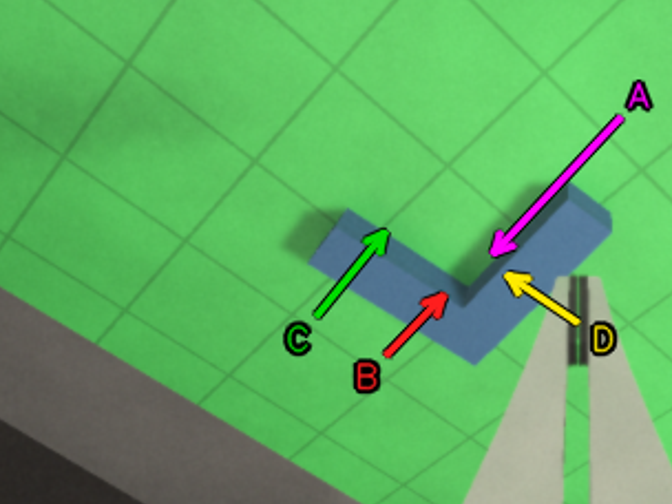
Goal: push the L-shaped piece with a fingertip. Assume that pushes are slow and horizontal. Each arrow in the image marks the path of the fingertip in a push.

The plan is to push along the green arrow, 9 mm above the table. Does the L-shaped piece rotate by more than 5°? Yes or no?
Yes
